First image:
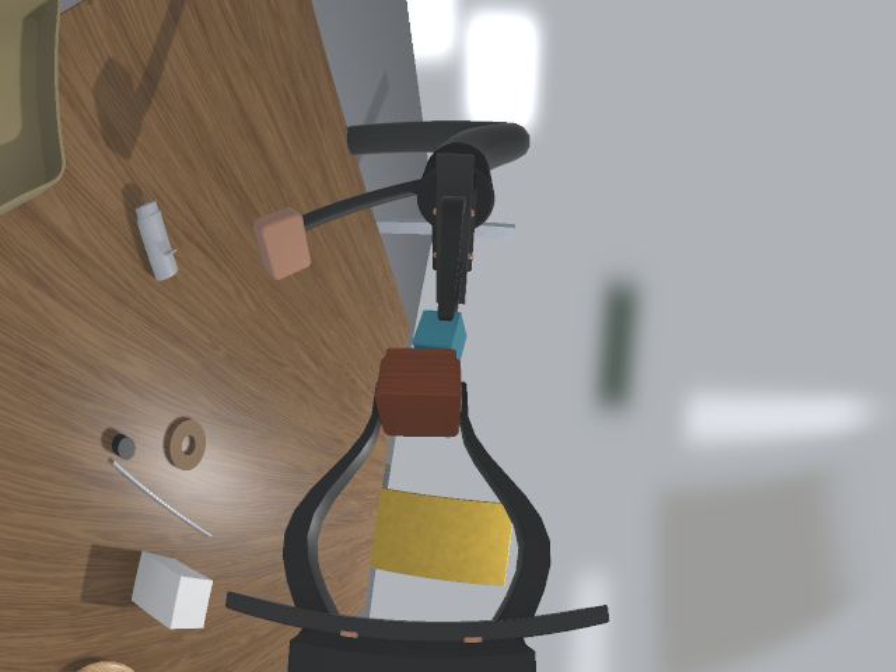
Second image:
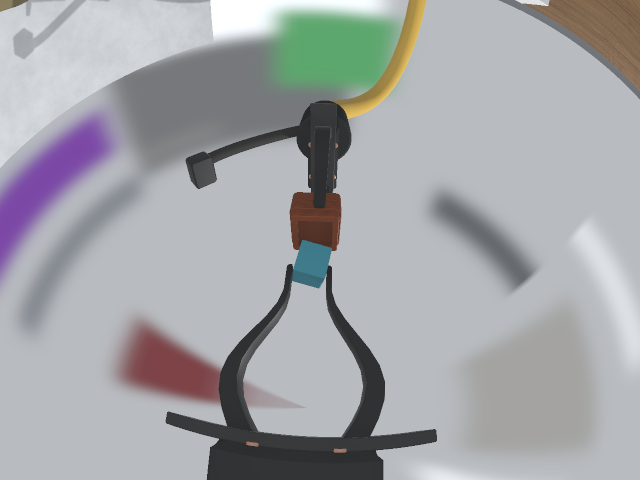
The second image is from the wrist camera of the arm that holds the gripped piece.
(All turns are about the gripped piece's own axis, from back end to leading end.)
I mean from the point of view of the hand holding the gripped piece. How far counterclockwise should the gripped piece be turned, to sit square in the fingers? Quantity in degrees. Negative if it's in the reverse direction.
10

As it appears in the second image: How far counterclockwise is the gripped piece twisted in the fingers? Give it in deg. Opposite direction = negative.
-10

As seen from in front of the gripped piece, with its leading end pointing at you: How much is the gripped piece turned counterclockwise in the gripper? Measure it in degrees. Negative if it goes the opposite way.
10
